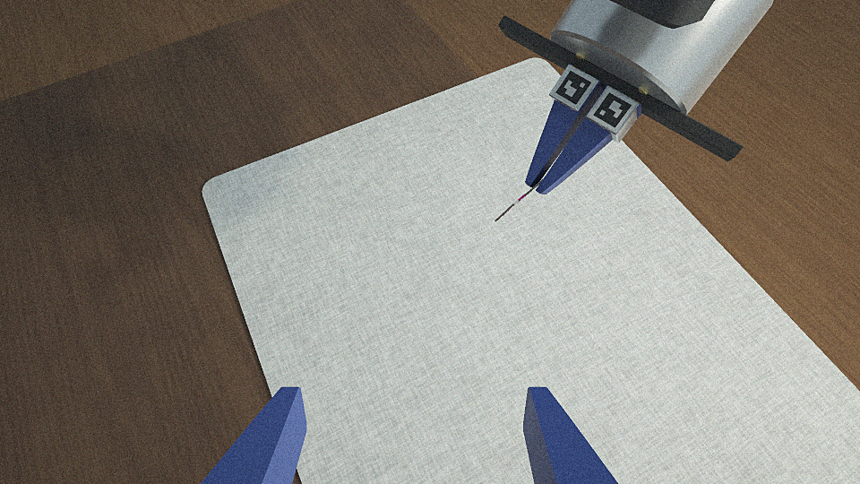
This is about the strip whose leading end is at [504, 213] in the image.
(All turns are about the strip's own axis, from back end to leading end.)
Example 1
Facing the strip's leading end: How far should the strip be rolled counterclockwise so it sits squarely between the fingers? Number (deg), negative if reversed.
17.2

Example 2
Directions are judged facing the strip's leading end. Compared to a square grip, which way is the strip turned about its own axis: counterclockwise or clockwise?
clockwise

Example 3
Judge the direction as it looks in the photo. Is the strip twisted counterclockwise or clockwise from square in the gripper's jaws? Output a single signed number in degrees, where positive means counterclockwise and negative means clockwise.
-17.2

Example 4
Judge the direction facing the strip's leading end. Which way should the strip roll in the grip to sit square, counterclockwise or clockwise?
counterclockwise
